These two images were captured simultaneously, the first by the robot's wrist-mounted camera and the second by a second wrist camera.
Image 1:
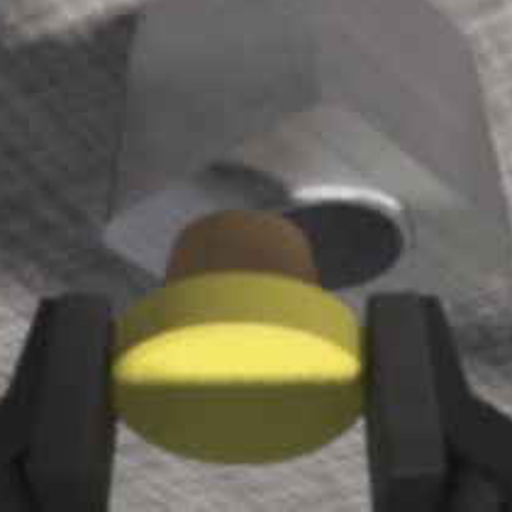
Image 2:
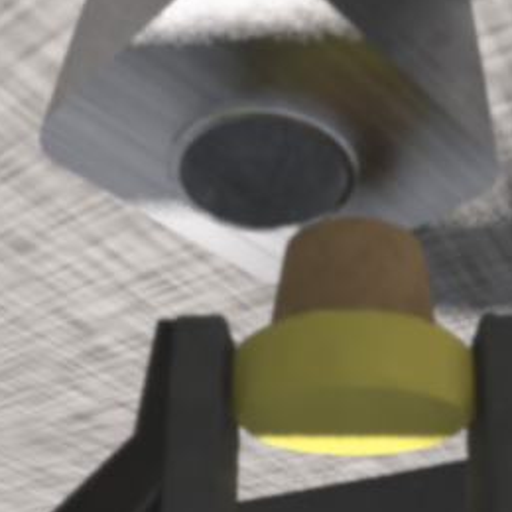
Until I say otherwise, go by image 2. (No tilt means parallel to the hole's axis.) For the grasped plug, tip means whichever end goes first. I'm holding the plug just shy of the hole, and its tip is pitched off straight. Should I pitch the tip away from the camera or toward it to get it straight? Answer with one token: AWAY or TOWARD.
AWAY
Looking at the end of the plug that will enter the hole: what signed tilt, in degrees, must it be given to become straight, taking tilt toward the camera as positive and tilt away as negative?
-7°
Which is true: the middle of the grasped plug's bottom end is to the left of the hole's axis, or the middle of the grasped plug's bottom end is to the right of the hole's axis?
Right
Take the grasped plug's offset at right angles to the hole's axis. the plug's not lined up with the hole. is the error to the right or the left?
to the right
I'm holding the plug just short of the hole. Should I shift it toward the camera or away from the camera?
I should shift it toward the camera.
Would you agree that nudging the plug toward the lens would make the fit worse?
No
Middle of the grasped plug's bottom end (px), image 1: (240,256)
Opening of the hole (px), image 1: (326,249)
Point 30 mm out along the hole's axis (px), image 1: (336,418)
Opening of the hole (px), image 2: (262,177)
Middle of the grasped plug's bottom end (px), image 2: (353,252)
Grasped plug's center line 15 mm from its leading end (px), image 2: (353,345)
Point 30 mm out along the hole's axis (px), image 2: (248,359)
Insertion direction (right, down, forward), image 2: [0.01, -0.90, 0.43]
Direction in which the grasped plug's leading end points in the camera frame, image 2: [0.01, -0.94, 0.33]
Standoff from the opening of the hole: 7 mm
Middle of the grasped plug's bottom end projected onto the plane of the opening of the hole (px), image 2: (352,214)
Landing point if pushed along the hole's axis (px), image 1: (240,217)
